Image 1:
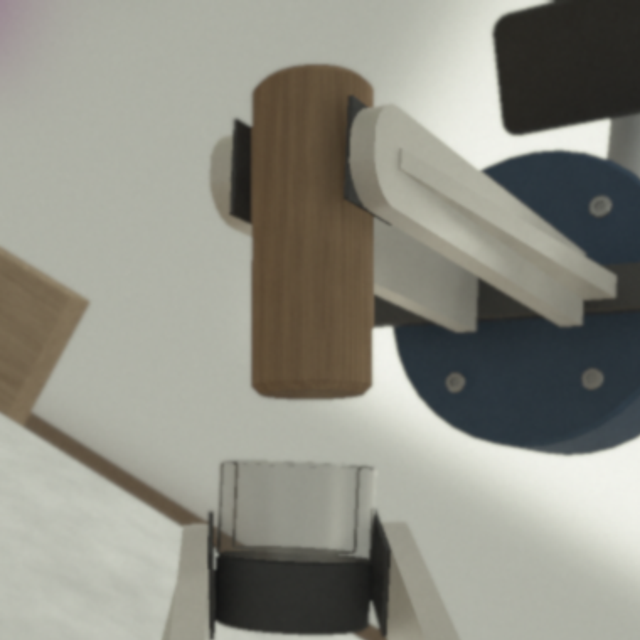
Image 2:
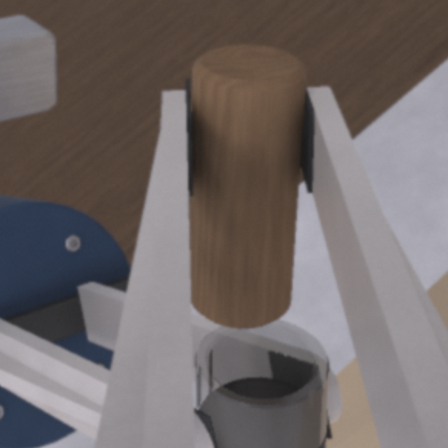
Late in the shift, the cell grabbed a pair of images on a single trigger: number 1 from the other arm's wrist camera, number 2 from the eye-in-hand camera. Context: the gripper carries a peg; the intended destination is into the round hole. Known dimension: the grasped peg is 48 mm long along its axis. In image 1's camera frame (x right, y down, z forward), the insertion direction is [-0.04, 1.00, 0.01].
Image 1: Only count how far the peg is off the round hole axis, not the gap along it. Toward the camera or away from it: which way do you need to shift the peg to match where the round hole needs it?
Away

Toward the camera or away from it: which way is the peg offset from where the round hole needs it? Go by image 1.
Toward
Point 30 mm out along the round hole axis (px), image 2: (262, 222)
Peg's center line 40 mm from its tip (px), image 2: (247, 106)
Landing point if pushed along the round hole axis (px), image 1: (308, 463)

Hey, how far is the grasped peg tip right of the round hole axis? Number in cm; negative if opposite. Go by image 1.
0.18

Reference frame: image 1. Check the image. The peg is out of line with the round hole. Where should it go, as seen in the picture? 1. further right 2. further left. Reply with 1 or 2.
2
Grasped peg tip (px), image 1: (311, 394)
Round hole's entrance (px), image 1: (297, 464)
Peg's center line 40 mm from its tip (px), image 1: (312, 139)
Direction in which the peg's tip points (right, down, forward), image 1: [0.00, 1.00, 0.00]
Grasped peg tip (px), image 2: (239, 301)
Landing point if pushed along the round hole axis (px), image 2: (239, 347)
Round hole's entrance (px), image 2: (261, 358)
